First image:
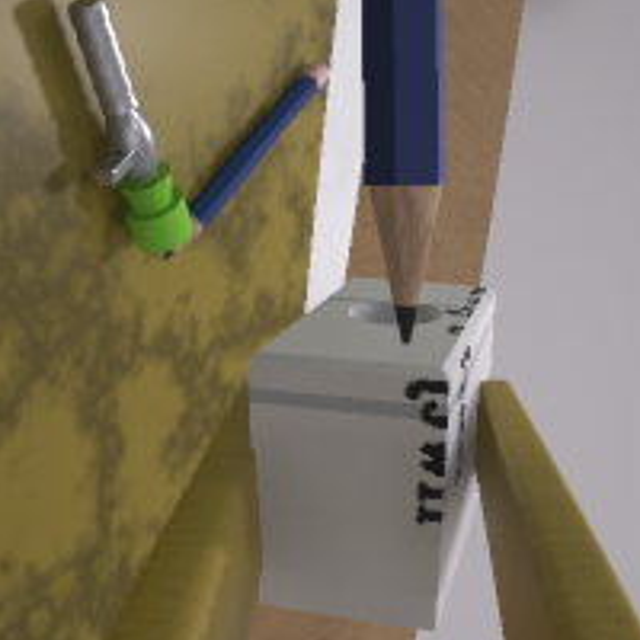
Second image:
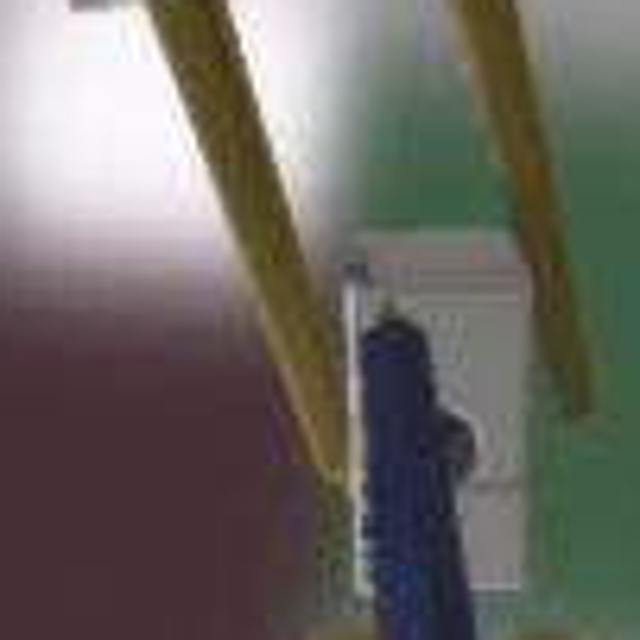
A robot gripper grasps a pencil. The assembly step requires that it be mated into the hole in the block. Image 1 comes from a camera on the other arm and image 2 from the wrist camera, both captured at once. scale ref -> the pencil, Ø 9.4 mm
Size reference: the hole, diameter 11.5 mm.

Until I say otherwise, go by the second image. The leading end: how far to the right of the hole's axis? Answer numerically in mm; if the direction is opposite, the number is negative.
-6

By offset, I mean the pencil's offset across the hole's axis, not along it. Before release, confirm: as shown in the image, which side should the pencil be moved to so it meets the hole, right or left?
Right

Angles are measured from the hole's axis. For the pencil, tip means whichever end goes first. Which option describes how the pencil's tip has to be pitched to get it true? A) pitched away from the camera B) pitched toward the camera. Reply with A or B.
A

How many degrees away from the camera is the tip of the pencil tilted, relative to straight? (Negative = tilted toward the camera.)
-5°

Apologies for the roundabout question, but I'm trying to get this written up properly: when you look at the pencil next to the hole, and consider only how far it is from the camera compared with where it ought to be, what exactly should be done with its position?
Move it farther from the camera

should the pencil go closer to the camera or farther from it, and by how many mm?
farther from the camera, 21 mm
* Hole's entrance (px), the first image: [395, 312]
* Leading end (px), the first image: [406, 342]
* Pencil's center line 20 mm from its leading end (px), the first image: [405, 163]
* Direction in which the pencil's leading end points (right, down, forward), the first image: [0.01, 0.95, 0.30]
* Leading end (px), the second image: [387, 301]
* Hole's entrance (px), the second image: [436, 451]
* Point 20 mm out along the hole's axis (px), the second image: [439, 504]
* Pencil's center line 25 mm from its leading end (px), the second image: [395, 373]
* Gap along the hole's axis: 2 mm
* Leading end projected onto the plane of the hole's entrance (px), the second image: [387, 297]
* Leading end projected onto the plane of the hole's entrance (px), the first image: [405, 362]

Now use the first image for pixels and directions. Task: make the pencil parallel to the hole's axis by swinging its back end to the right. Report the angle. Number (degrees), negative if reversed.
+1

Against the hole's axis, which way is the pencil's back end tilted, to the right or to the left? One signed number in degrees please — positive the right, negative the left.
-1
